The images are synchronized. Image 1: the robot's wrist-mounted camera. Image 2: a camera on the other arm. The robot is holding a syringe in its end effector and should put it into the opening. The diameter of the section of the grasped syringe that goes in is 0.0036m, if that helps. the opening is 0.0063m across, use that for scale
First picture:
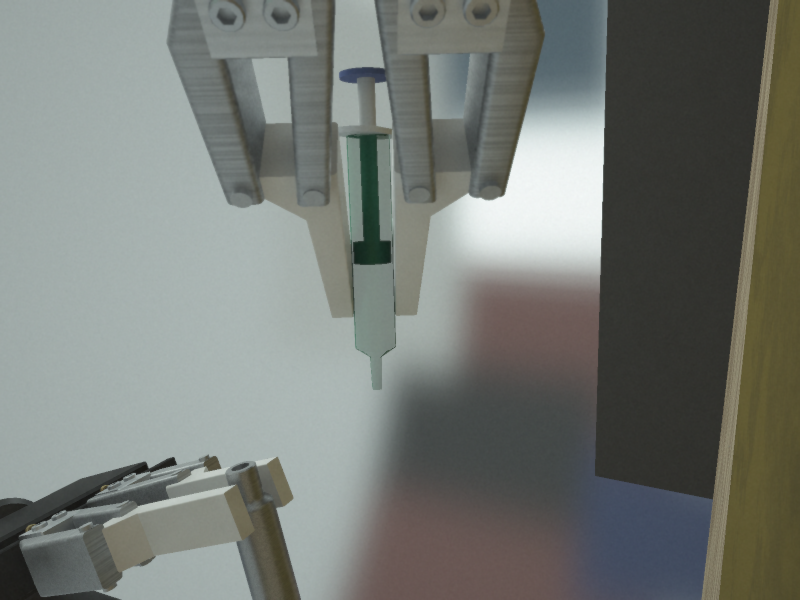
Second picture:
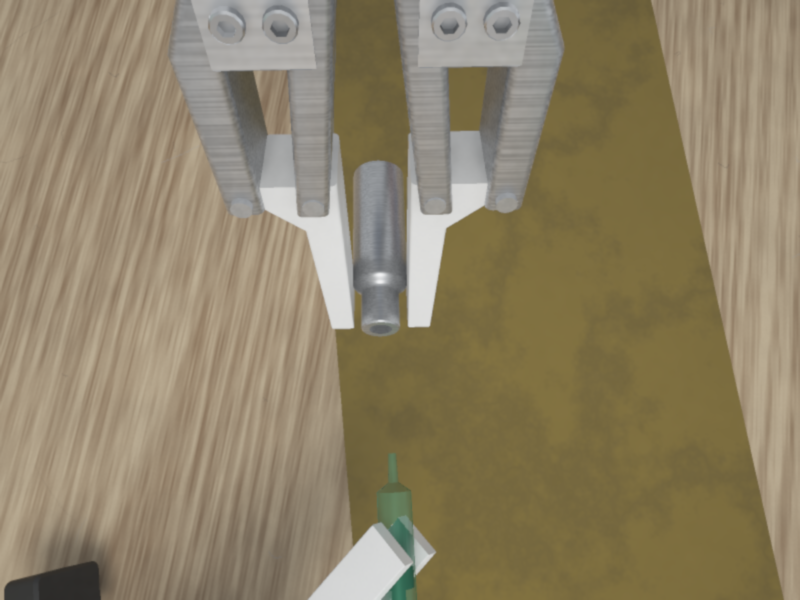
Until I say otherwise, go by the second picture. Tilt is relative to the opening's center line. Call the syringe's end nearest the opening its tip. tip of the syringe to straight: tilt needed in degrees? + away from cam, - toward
+12.6°
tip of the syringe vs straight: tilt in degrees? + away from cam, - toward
-12.6°
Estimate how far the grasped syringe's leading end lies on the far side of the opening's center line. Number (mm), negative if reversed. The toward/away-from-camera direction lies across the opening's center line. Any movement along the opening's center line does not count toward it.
60
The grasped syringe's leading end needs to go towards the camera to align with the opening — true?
yes
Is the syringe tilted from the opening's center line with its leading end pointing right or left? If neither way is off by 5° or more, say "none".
none
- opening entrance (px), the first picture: (240, 466)
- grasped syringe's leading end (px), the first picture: (377, 388)
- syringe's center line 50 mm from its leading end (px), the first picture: (371, 218)
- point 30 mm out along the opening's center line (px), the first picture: (217, 383)
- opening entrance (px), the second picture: (380, 329)
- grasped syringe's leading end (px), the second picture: (392, 453)
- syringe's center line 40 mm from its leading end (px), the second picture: (397, 576)
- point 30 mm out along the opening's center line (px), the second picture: (382, 437)
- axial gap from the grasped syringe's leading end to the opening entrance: 21 mm
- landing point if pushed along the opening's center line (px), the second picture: (390, 394)
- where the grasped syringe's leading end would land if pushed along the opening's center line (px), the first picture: (394, 456)
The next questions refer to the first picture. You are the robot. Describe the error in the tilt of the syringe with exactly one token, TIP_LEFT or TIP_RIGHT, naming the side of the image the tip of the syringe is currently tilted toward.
TIP_LEFT
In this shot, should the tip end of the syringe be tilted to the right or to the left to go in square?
It should be tilted to the right.
